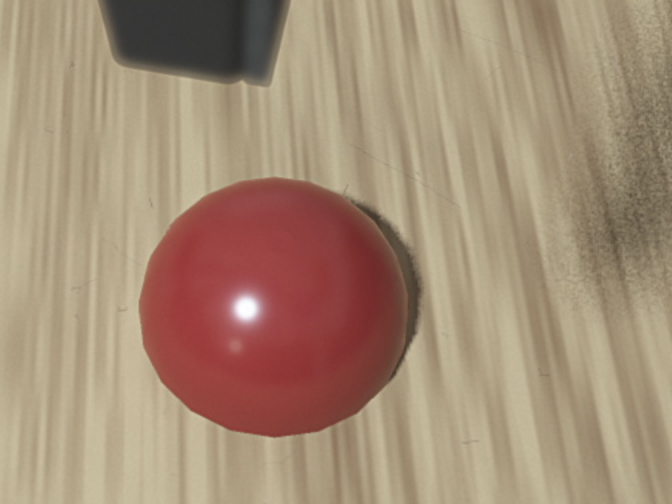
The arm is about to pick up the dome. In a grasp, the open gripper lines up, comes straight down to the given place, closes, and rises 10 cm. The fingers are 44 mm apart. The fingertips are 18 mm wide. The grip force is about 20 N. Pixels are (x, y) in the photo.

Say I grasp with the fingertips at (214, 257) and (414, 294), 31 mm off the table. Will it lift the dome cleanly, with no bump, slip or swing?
No
